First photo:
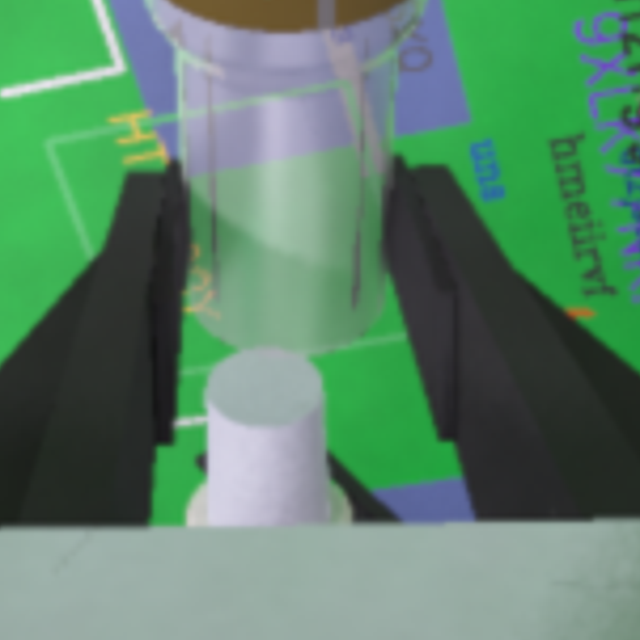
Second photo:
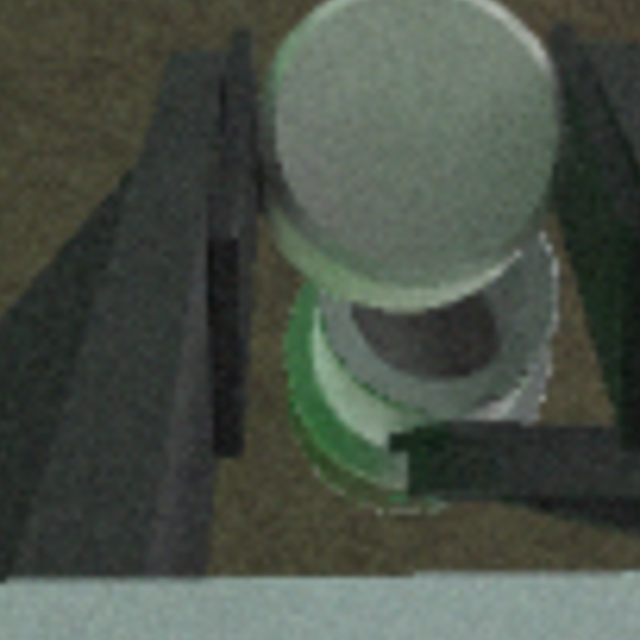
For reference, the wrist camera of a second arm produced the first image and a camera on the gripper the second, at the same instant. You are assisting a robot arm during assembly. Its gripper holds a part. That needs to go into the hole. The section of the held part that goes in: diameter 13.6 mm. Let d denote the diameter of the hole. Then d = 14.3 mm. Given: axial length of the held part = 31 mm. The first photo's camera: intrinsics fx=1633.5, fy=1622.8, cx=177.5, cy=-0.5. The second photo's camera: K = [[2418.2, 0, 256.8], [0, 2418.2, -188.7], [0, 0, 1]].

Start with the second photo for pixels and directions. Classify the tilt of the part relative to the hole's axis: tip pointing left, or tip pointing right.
left
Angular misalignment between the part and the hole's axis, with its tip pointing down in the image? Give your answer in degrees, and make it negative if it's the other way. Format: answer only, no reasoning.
-1
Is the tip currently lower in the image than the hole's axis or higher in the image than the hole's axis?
higher
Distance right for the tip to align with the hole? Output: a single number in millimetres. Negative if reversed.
6
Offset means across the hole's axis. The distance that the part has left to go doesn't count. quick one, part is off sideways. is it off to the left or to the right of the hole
to the left
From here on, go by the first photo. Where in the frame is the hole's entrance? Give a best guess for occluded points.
(286, 289)
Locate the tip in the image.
(264, 386)
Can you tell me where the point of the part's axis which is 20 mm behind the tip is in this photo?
(269, 517)
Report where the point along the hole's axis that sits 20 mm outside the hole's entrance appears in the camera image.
(286, 428)
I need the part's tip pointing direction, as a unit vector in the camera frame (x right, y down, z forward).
[-0.05, -0.87, -0.49]
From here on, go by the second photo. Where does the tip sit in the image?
(369, 215)
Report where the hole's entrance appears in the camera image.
(437, 289)
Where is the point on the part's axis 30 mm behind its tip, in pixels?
(415, 128)
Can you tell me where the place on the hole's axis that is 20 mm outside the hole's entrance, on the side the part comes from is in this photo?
(451, 244)
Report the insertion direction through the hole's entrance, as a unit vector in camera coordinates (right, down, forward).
[0.02, 0.35, 0.94]
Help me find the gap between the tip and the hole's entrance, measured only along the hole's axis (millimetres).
20 mm
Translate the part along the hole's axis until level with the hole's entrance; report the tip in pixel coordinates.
(363, 263)
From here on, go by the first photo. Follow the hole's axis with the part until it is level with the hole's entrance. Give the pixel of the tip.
(262, 250)
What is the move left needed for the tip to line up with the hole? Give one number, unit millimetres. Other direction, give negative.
-2
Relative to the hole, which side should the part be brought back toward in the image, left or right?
Right
